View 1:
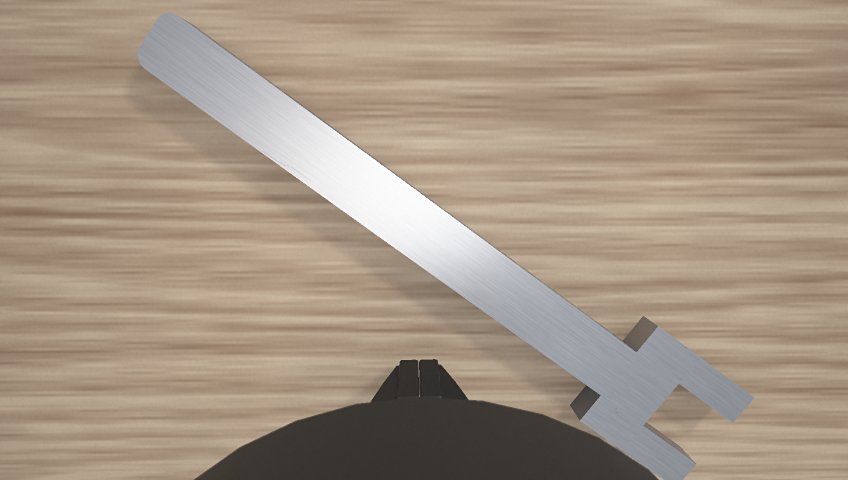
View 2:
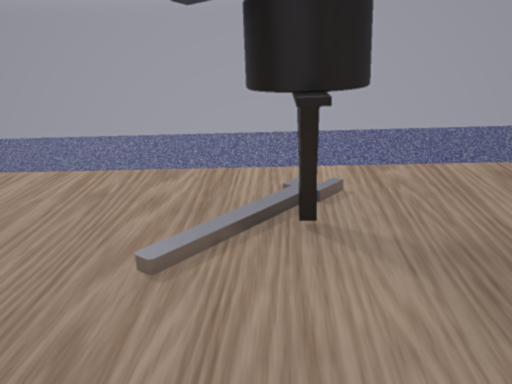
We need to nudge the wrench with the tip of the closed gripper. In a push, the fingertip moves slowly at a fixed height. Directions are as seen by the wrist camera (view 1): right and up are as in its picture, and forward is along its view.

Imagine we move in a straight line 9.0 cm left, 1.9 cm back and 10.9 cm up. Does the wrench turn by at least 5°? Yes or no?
No

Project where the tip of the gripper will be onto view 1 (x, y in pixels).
(88, 0)

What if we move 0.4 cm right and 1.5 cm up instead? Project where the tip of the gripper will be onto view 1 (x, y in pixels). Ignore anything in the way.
(432, 331)

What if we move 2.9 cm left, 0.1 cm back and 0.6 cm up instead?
(326, 358)
